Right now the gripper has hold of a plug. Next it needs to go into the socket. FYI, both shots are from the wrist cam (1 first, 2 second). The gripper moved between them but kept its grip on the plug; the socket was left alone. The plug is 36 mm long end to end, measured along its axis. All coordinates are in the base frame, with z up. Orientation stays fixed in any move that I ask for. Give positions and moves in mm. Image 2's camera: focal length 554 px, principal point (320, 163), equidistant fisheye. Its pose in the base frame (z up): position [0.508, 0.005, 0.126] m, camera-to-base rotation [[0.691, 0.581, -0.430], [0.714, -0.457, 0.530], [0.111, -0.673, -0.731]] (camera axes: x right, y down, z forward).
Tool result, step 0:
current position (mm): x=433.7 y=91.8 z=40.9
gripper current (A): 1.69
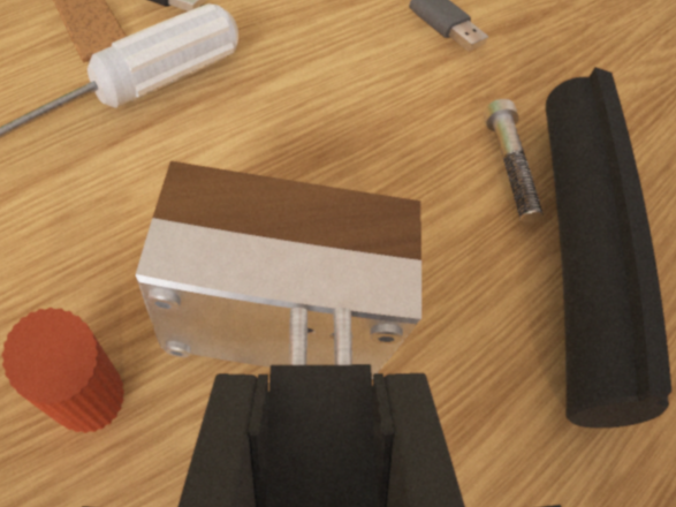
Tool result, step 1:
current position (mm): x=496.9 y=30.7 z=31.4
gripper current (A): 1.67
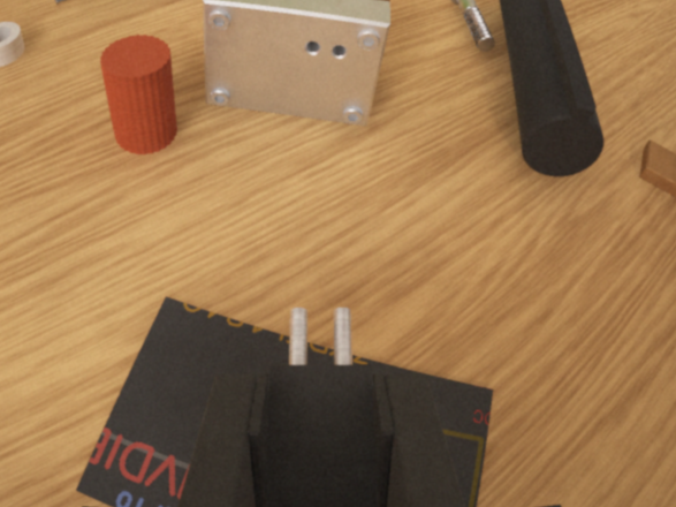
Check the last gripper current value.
1.67 A
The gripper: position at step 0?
x=433.7 y=91.8 z=40.9
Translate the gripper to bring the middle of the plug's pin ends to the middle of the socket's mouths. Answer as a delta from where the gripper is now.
x=-62.1 y=63.3 z=-5.5
